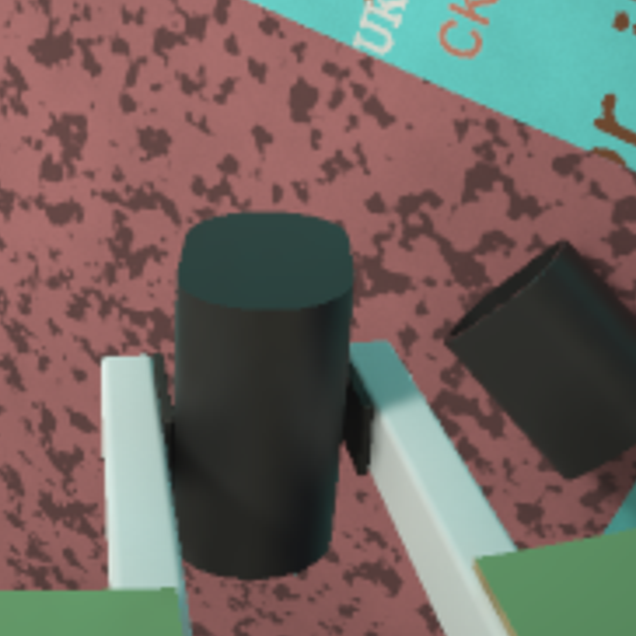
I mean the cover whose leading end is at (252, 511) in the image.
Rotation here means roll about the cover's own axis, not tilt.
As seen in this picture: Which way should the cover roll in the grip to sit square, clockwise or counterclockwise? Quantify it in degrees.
Counterclockwise, 10 degrees
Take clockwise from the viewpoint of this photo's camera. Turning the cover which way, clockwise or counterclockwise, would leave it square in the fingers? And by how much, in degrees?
Counterclockwise, 10 degrees
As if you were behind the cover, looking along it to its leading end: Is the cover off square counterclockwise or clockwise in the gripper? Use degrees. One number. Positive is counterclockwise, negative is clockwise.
-10
